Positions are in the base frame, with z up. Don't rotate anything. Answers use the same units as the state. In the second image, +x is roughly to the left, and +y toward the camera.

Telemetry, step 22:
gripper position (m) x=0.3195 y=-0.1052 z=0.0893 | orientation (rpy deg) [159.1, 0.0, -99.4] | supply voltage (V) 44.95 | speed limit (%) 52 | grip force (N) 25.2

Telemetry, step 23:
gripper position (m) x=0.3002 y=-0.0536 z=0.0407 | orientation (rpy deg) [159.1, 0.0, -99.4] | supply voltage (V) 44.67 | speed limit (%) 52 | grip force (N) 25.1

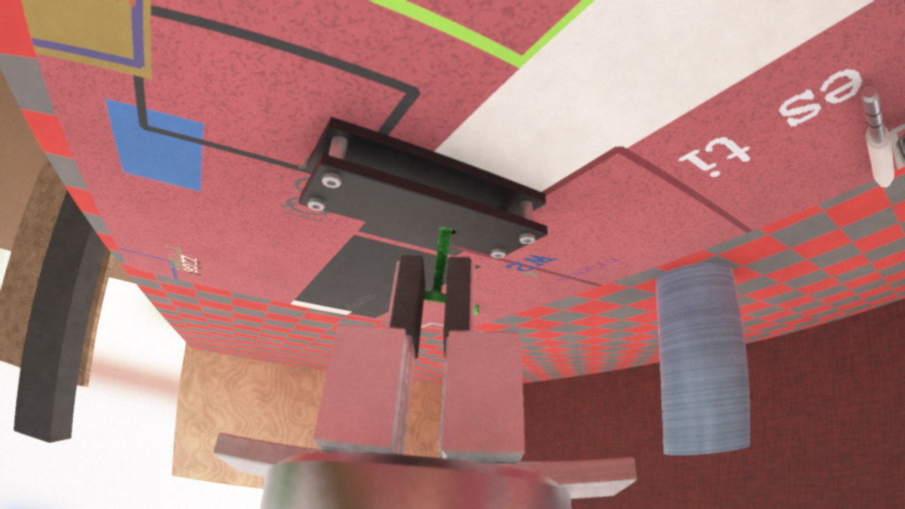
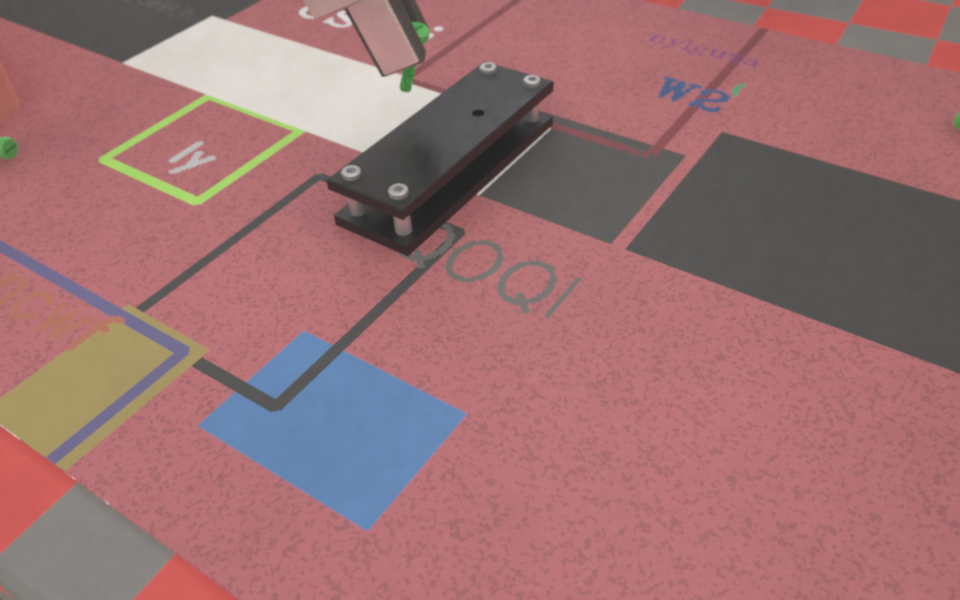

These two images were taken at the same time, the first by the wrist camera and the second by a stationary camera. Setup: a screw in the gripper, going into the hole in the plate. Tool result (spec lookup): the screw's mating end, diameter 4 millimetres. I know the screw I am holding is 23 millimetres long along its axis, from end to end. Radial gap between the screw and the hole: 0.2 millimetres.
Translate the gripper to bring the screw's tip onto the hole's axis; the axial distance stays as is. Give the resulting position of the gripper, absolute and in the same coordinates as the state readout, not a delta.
x=0.2772 y=-0.0503 z=0.0407

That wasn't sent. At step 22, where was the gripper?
x=0.3195 y=-0.1052 z=0.0893
